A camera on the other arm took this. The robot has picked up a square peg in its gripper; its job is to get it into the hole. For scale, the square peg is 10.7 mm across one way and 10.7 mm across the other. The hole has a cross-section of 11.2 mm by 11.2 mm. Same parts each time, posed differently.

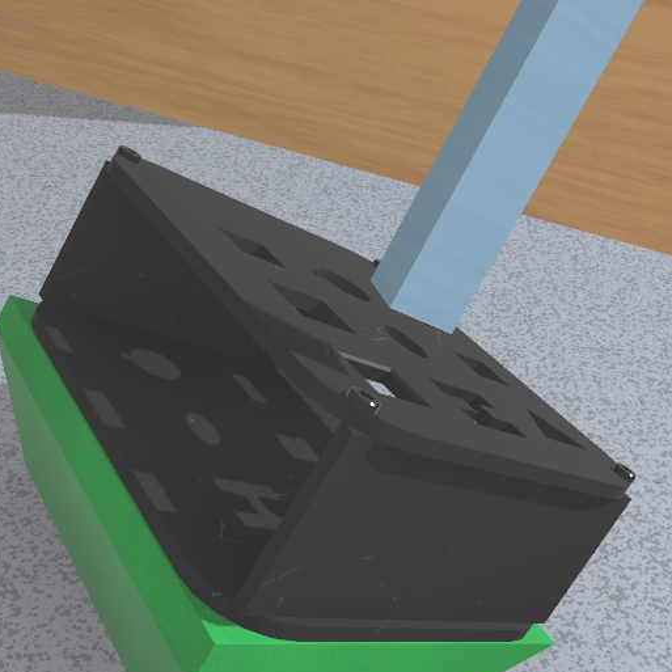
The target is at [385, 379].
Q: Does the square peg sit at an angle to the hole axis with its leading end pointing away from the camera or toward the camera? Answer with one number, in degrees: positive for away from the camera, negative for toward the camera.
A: 2.6
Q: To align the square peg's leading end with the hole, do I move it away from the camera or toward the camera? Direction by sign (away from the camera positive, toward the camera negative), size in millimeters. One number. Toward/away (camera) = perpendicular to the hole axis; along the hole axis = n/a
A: 5
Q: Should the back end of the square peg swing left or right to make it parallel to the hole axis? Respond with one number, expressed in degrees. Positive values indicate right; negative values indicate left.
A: 2.0
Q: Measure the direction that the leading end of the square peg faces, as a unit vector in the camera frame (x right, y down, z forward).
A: [-0.49, 0.83, 0.26]

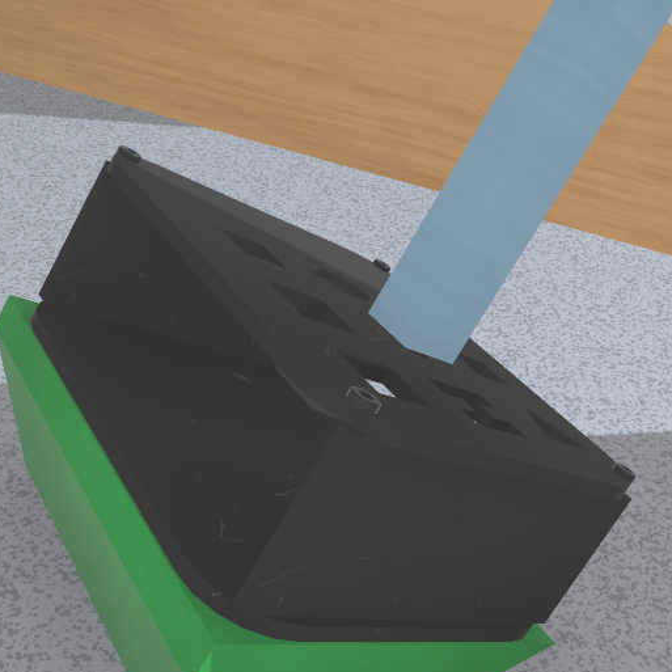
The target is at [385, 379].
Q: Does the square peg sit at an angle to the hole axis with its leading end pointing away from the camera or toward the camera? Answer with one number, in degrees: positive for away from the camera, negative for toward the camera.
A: 0.0
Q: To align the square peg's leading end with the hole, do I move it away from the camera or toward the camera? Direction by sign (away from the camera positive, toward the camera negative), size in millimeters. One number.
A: 0
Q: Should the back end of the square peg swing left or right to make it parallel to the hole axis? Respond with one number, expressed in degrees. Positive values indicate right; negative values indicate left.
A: 0.0
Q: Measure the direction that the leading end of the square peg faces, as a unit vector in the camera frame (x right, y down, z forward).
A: [-0.53, 0.82, 0.21]

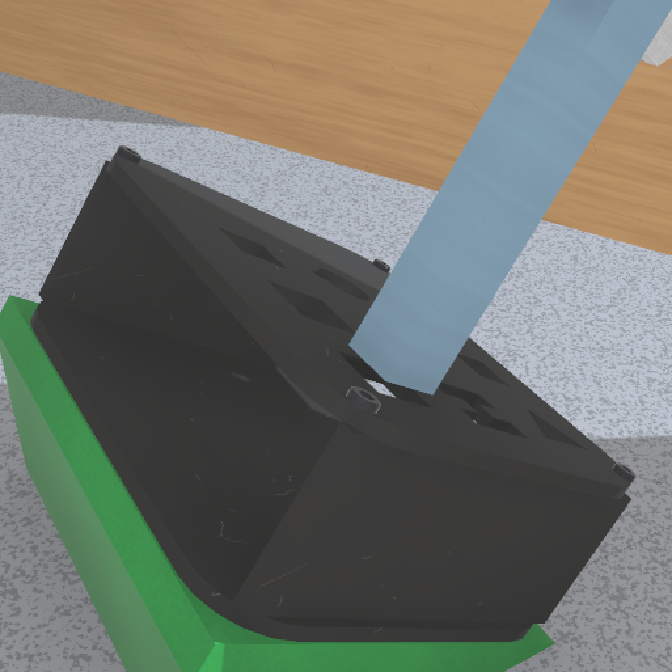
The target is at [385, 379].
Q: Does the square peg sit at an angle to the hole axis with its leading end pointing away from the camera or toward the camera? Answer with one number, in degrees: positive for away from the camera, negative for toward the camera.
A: 0.3
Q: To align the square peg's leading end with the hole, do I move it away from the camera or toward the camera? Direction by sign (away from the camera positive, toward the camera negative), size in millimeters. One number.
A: 0
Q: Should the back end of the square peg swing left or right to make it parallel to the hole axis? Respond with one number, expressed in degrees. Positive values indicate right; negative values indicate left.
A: 0.3
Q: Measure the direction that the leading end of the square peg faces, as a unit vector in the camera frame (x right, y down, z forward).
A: [-0.52, 0.83, 0.21]

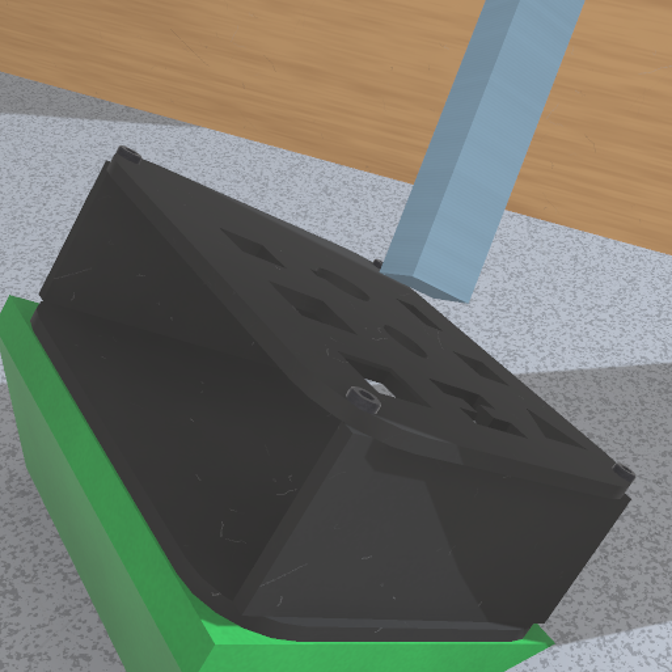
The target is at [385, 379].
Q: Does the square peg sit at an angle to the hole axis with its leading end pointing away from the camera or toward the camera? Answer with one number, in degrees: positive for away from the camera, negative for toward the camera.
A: -16.2
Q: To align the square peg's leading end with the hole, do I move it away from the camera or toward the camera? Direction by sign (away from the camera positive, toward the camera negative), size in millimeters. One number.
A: -3
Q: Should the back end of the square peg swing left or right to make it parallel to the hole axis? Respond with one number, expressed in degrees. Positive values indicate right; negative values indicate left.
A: 10.0
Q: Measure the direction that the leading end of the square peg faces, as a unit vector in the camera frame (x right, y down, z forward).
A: [-0.36, 0.93, -0.05]

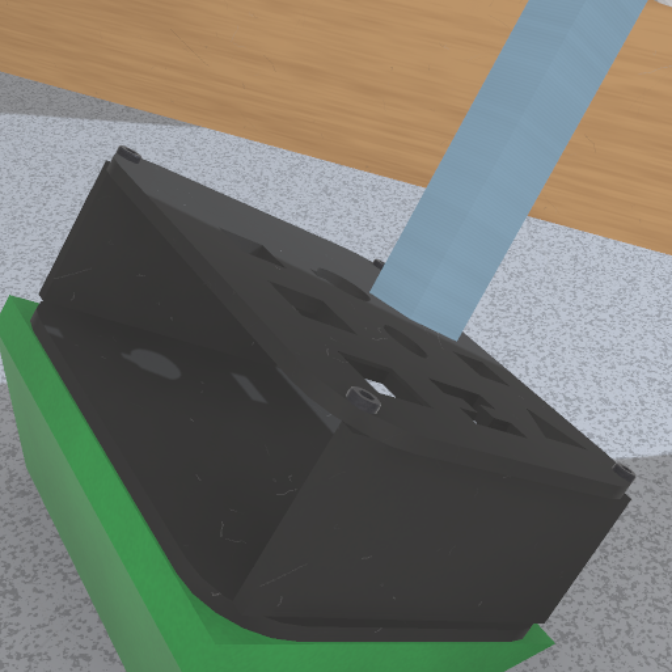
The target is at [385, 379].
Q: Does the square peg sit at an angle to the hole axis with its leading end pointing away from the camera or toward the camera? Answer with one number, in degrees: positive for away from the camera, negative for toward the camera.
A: -6.5
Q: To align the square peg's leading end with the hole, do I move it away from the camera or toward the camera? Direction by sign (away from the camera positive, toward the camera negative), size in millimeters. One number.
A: 1
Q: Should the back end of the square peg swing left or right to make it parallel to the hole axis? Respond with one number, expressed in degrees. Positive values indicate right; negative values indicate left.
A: 2.4
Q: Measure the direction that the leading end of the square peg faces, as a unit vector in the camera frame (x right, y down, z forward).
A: [-0.49, 0.87, 0.10]

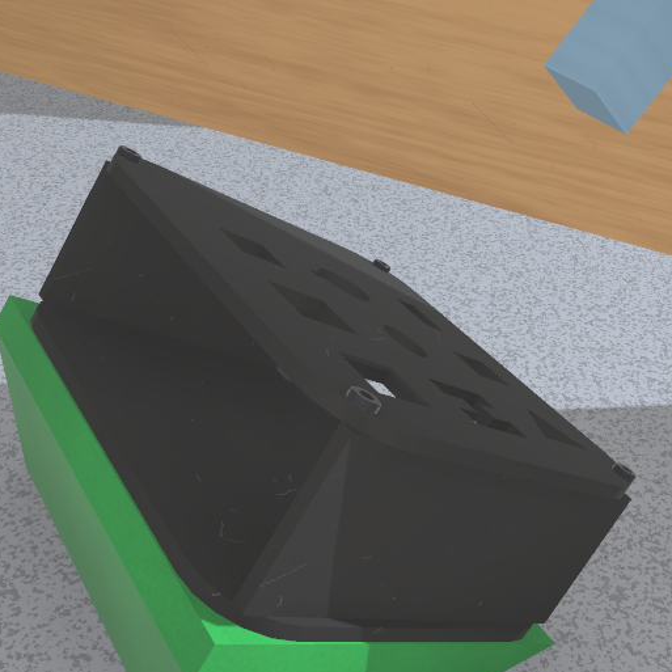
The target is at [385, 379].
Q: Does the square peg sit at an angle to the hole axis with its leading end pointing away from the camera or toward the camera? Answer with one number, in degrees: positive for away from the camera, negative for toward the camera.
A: -6.6
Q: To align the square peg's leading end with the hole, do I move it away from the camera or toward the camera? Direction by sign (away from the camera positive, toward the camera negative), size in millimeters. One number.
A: 3
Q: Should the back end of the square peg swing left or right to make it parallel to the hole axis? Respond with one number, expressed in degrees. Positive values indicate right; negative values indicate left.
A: -6.4
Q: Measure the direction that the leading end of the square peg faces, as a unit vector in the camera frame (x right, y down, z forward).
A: [-0.62, 0.78, 0.09]

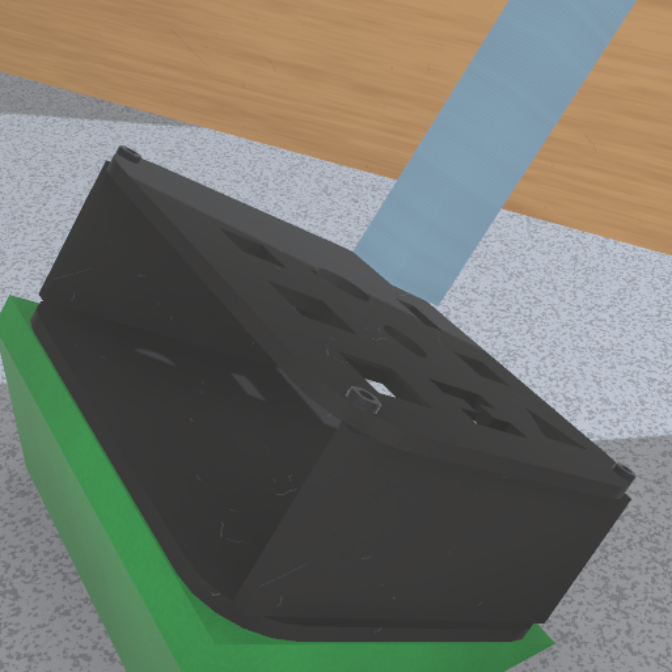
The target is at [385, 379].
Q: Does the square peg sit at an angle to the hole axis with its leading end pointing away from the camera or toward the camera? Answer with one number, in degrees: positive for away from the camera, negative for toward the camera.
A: -1.4
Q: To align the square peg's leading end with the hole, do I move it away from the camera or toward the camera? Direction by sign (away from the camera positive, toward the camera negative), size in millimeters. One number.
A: 0
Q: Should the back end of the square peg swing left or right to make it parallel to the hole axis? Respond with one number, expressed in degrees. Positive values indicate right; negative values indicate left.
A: -1.6
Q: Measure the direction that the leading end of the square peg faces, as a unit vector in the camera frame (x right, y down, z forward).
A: [-0.55, 0.82, 0.18]

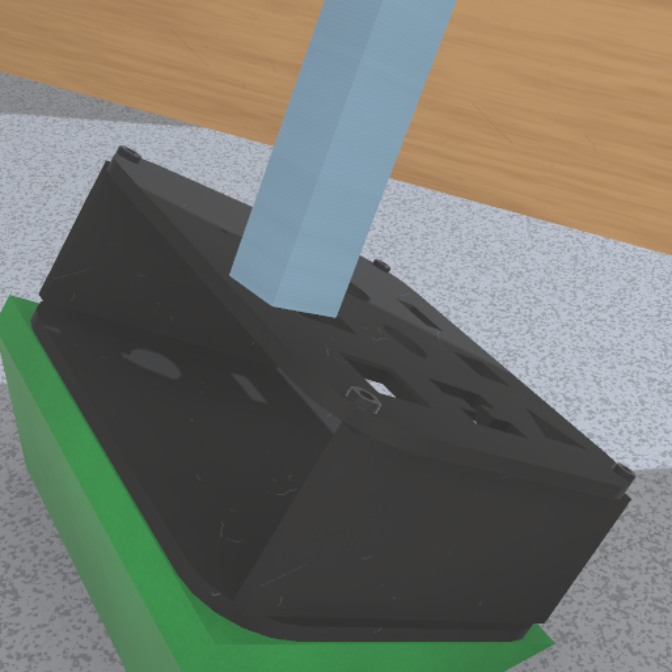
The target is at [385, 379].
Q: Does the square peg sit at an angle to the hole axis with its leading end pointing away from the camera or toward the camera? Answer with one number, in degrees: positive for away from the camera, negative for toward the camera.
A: 0.1
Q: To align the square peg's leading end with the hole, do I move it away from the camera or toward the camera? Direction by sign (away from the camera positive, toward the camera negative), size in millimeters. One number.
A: 16
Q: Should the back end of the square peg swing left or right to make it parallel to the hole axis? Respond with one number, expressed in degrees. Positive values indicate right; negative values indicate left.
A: 9.2
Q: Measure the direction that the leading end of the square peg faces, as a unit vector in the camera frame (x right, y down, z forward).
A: [-0.38, 0.89, 0.23]
